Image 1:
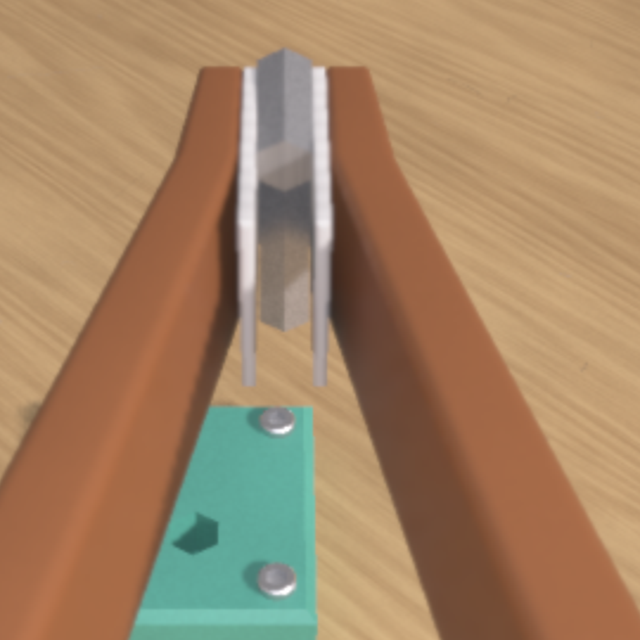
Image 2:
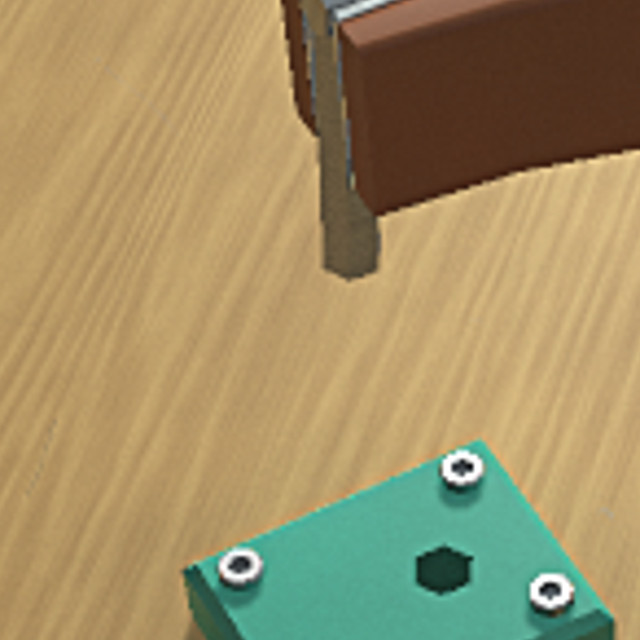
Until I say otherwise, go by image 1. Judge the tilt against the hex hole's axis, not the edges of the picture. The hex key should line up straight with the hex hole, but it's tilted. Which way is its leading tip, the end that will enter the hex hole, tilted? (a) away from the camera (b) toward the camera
a

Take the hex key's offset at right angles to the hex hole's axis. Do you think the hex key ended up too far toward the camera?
No

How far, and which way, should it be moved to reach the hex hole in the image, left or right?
12.9 mm left

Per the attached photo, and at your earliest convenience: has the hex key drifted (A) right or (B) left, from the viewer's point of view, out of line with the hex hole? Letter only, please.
A

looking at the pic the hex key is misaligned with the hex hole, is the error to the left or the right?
to the right
